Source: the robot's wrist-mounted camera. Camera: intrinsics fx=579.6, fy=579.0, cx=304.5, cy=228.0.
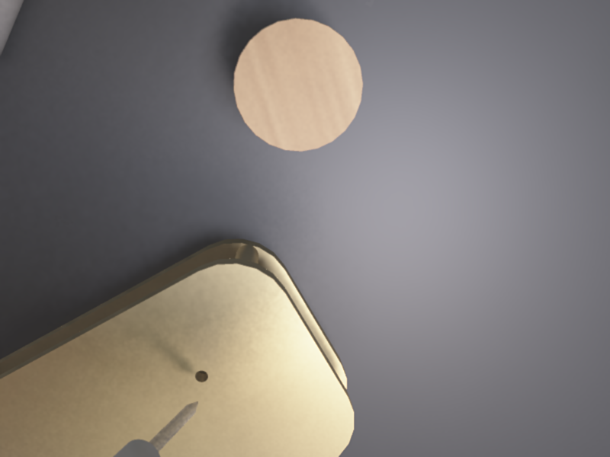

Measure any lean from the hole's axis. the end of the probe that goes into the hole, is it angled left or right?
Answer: right
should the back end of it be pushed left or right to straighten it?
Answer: right
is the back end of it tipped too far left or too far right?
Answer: left
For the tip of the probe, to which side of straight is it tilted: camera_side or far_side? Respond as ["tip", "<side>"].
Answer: ["tip", "far_side"]
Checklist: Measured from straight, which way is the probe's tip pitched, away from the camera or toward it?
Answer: The tip is pitched 3° away from the camera.
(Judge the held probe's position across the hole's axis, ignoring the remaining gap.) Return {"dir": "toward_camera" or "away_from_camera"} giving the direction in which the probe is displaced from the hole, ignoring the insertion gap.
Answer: {"dir": "away_from_camera"}
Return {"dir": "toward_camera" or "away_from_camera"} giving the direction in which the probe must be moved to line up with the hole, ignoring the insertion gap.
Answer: {"dir": "toward_camera"}
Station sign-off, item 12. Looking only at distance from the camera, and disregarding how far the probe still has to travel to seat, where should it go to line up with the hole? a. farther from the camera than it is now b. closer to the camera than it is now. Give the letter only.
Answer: b
